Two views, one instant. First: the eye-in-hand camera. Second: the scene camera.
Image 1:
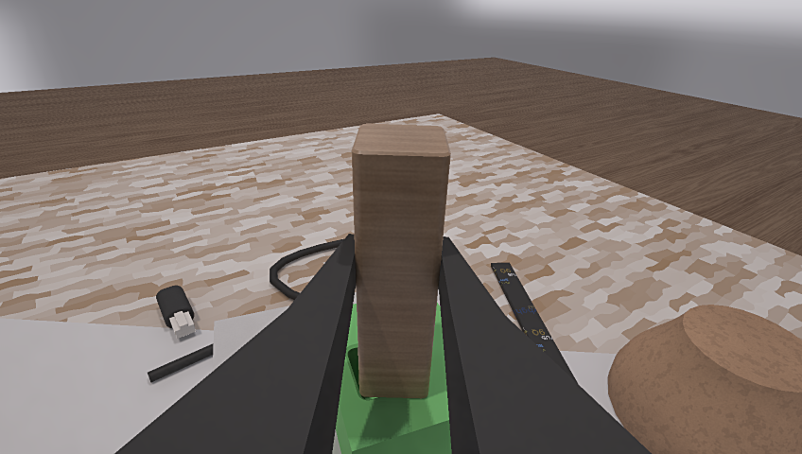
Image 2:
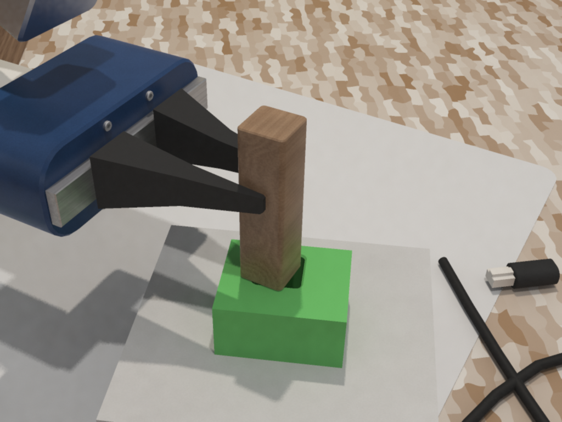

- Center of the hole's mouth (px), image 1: [385, 363]
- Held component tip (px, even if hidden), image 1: [394, 370]
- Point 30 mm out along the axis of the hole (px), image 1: [386, 301]
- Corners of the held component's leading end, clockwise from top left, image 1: [366, 346], [424, 348], [426, 398], [360, 396]
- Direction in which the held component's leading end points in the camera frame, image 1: [-0.03, 0.87, 0.50]
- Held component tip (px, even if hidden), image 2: [270, 270]
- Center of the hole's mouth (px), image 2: [279, 269]
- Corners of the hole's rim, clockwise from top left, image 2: [259, 251], [305, 255], [300, 287], [252, 282]
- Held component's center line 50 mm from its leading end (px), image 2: [271, 191]
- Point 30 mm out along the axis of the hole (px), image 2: [280, 223]
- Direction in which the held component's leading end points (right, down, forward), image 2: [-0.02, 0.79, 0.61]
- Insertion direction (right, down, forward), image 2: [-0.02, 0.79, 0.61]
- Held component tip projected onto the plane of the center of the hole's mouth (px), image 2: [270, 271]
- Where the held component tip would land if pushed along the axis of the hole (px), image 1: [394, 371]

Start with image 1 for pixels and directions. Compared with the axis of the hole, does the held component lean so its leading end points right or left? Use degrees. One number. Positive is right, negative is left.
0

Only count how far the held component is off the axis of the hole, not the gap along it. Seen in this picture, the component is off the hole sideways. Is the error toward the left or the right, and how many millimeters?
Toward the right, 3.4 mm

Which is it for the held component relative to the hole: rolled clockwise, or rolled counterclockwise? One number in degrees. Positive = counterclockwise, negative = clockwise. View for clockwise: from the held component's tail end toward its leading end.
-21

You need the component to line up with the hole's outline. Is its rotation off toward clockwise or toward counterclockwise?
It's off toward clockwise.

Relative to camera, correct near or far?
Far

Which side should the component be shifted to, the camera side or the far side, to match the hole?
The far side, 3.2 mm.

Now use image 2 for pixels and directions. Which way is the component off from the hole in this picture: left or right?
left
